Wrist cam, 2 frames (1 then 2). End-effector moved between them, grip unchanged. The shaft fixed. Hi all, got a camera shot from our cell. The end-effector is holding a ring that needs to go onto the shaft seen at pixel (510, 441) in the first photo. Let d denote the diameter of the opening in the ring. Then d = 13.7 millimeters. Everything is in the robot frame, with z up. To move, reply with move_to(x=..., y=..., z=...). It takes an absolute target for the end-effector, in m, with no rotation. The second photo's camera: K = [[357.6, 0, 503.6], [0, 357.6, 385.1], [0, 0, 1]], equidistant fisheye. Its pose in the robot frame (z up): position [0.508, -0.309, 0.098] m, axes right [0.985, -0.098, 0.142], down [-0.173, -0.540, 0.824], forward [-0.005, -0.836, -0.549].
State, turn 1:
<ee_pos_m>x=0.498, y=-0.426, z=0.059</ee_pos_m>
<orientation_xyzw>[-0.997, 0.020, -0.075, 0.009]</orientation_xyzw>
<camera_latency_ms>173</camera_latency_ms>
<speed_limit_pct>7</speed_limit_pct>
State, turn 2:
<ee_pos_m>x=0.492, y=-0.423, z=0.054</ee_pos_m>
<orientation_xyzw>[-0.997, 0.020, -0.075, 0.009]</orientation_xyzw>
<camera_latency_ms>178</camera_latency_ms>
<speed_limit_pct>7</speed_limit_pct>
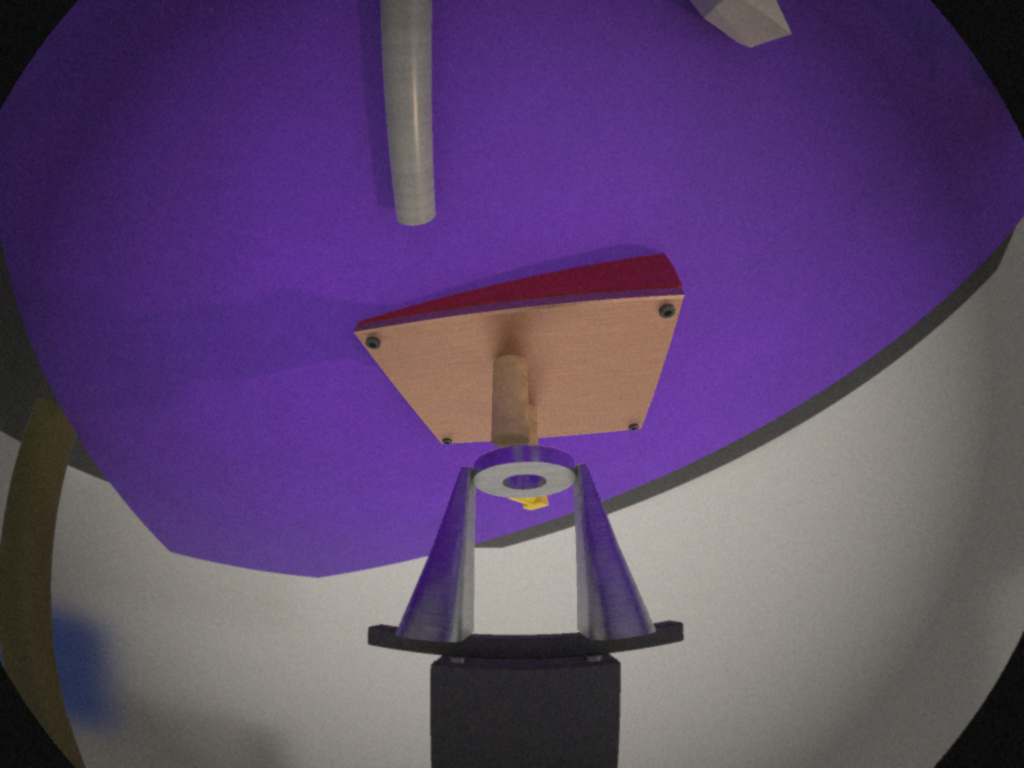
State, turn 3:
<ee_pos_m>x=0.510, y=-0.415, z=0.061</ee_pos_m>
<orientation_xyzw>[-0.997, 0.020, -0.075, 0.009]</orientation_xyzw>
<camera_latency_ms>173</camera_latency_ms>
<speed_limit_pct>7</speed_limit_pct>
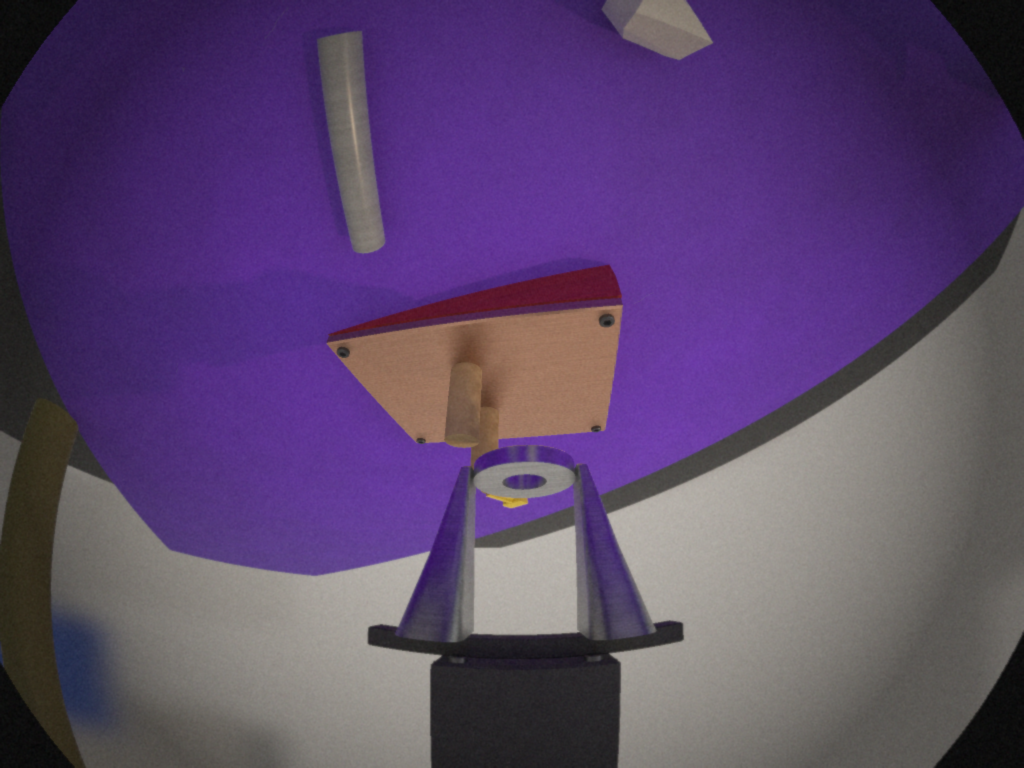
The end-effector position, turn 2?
x=0.492, y=-0.423, z=0.054
